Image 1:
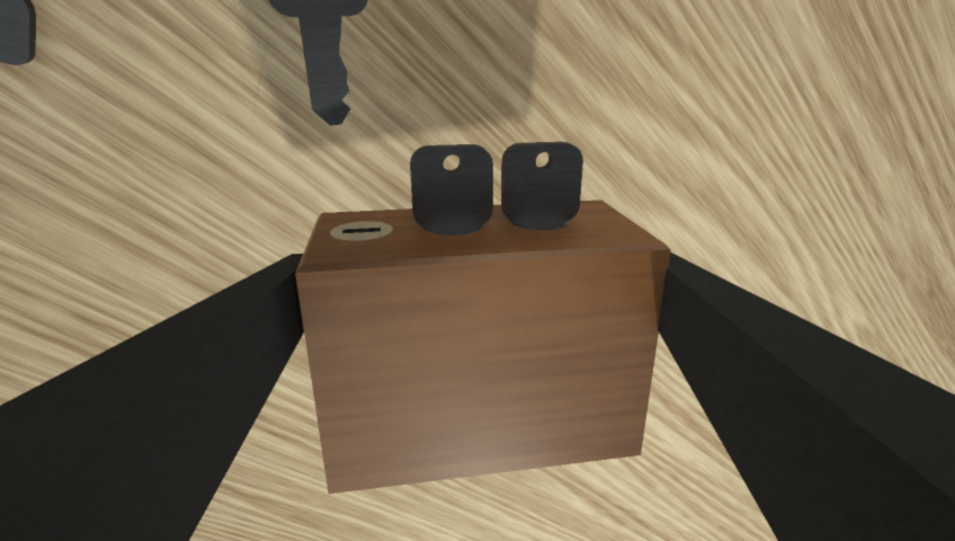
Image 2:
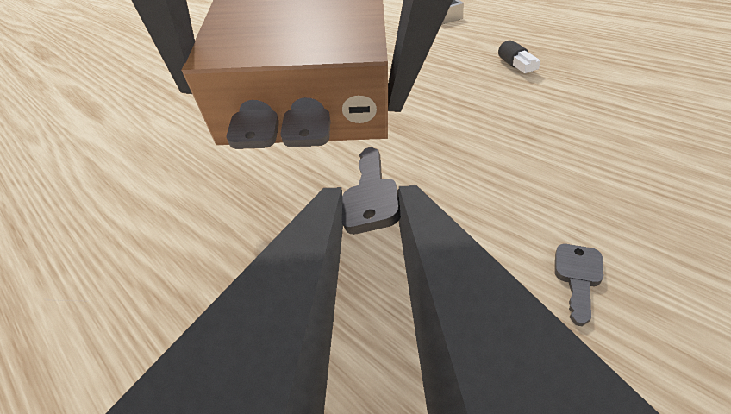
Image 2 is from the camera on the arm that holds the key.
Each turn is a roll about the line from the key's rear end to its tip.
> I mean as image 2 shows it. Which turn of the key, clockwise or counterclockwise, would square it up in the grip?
Clockwise
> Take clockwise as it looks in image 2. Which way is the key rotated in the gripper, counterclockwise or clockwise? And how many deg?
Counterclockwise, 17°
